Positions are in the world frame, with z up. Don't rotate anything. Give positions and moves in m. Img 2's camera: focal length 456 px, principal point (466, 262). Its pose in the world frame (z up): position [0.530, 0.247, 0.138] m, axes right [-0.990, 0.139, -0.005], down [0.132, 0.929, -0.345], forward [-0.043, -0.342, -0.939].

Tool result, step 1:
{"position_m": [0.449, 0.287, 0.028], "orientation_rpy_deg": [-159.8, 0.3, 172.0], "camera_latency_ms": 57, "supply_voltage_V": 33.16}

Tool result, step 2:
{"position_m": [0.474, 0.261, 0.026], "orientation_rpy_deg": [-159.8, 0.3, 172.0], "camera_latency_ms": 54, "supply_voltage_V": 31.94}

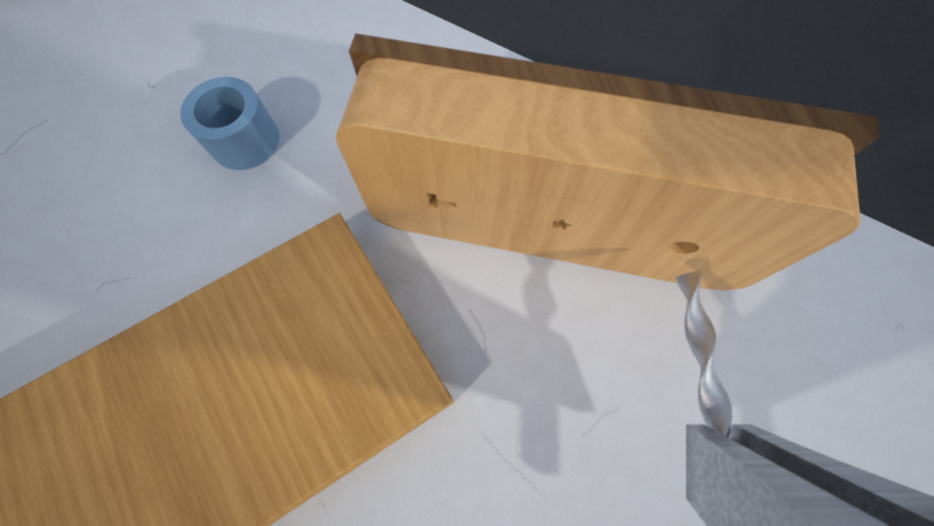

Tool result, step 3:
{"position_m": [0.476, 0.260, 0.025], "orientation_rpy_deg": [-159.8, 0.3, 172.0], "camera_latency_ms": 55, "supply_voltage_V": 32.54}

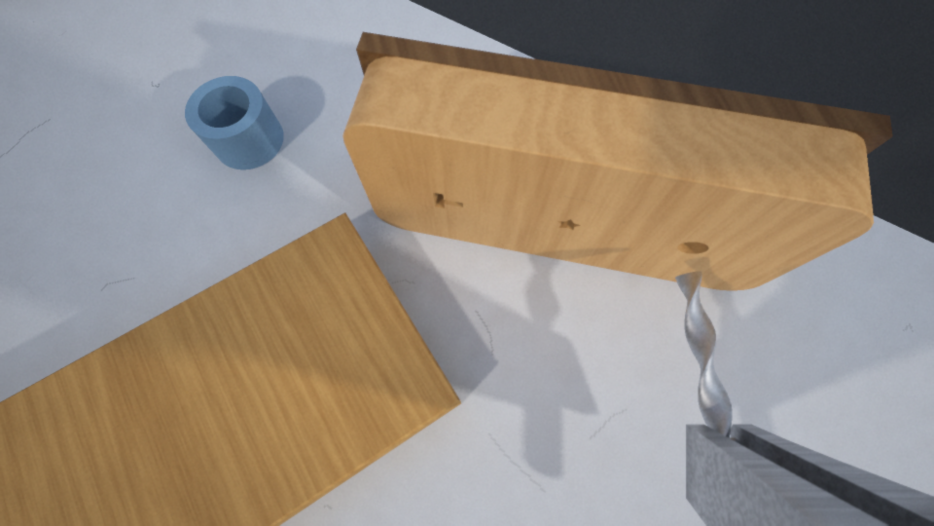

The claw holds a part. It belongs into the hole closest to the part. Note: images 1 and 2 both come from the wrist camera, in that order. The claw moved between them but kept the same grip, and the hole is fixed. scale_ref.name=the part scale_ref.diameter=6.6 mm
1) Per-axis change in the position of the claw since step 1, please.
[0.027, -0.027, -0.003]
